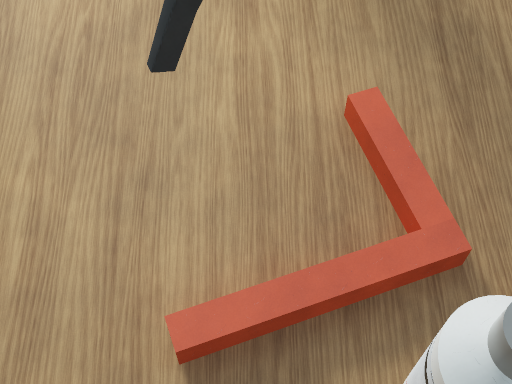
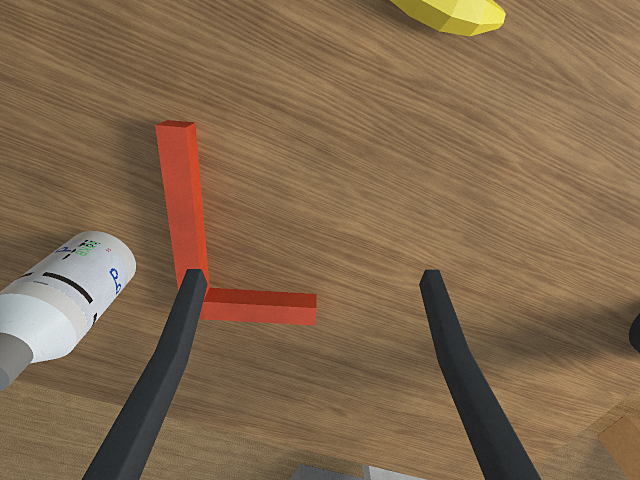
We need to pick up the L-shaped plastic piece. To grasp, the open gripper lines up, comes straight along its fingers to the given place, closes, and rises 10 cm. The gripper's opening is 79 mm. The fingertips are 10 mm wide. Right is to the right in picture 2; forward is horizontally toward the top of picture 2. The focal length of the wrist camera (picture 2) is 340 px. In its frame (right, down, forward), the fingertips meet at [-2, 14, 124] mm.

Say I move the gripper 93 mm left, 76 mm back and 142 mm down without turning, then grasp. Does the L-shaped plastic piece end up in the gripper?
Yes.

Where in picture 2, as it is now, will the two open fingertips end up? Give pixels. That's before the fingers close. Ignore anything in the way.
[155, 256] and [250, 256]

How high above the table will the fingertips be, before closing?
7 mm
